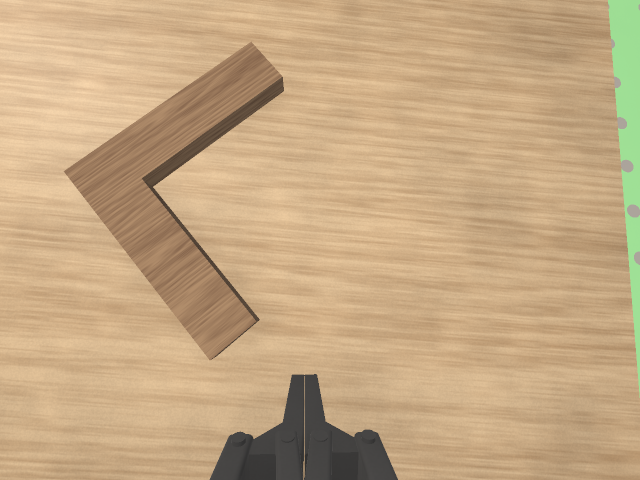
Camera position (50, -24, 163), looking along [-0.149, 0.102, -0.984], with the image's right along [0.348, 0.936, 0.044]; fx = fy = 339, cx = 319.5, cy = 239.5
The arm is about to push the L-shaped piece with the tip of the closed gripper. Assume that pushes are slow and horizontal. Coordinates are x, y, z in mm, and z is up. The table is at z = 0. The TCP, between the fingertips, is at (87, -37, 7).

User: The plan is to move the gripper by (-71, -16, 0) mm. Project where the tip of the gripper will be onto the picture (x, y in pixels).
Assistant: (218, 253)

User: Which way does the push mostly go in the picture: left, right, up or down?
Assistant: up

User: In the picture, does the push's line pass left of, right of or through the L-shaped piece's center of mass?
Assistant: Through it

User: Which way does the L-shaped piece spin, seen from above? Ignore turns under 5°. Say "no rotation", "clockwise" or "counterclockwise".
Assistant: no rotation
